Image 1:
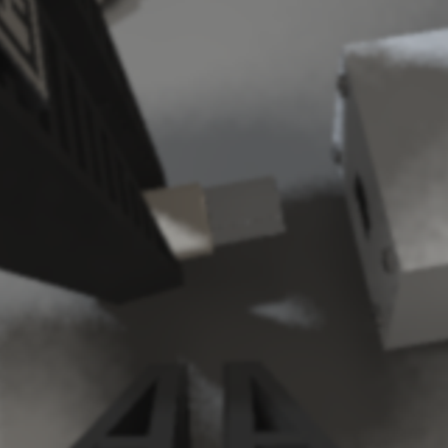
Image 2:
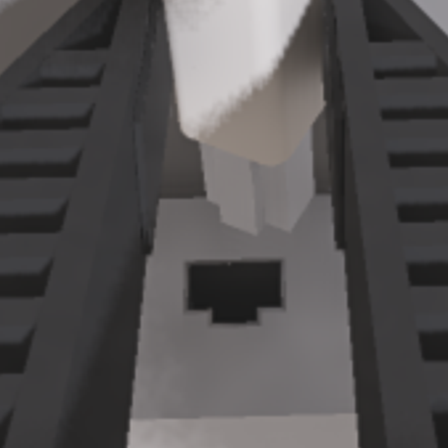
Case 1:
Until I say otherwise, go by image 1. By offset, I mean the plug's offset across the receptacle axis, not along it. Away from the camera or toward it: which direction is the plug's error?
Away from the camera.
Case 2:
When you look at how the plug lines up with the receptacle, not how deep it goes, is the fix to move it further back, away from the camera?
No
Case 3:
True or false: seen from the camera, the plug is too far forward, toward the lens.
False
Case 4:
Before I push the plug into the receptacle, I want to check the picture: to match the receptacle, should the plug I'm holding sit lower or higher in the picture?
lower
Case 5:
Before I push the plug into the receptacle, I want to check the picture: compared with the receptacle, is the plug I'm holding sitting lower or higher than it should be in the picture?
higher
